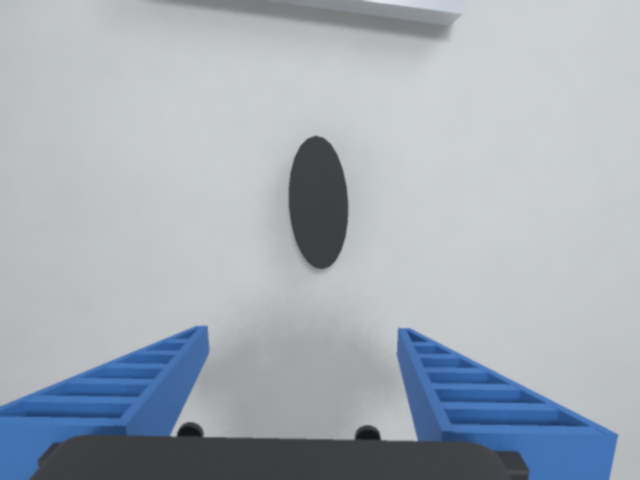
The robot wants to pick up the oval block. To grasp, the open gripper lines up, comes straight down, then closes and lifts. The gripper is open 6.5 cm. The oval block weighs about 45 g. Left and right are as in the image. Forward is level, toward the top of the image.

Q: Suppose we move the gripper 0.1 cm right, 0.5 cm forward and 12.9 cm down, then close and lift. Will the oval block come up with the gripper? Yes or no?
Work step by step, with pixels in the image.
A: Open fingertips: (267, 237) and (369, 237)
Their height above the table: 0.6 cm
Way in: clear.
The fingers overlap it by 1.7 cm from their tips.
Width at the pads: 3.1 cm
Once gripped, the pads press on it about 10° from head-on.
Weight: about 45 g
Center of mass: (319, 202), 2.4 cm horizontally from the middle of where it's gripped
The pads can hold that.
Answer: Yes

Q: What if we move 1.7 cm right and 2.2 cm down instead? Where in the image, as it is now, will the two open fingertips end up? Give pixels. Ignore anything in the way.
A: (268, 313) and (433, 315)

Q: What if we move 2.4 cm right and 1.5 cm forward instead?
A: (275, 298) and (471, 300)

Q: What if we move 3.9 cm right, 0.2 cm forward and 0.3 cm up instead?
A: (321, 339) and (518, 341)

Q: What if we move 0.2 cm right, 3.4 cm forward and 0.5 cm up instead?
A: (203, 248) and (410, 249)
